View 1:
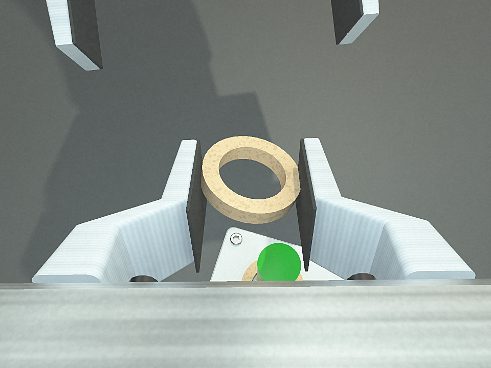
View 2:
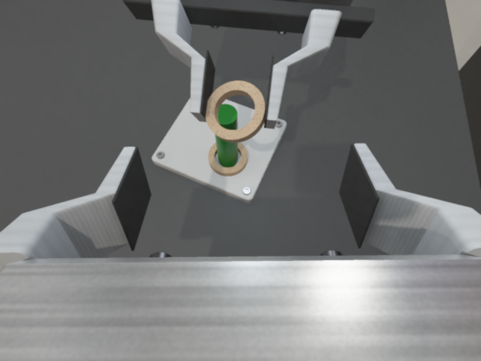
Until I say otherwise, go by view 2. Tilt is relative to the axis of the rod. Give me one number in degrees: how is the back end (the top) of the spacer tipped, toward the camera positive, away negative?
+14°

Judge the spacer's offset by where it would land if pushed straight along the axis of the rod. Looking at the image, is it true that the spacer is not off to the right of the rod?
No

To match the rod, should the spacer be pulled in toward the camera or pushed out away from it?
Pushed out

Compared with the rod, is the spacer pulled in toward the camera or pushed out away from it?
Pulled in

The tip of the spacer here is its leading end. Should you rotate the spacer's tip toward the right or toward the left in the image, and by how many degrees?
Toward the left, 15°

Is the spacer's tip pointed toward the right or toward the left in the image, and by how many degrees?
Toward the right, 15°
